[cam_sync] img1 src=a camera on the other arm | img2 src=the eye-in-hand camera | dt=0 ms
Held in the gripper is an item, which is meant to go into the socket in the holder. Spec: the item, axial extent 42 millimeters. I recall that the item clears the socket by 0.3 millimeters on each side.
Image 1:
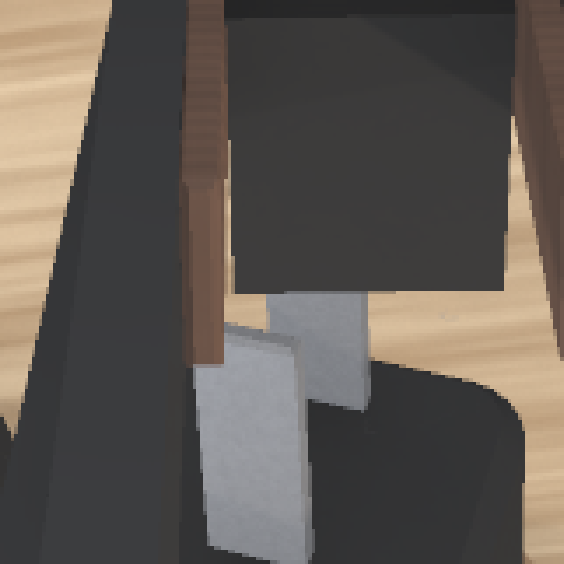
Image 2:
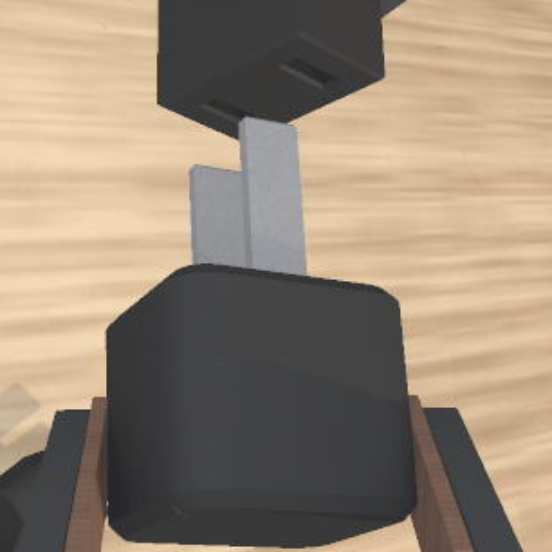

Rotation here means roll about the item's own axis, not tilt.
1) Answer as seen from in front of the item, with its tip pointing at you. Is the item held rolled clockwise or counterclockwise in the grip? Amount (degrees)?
counterclockwise, 26°
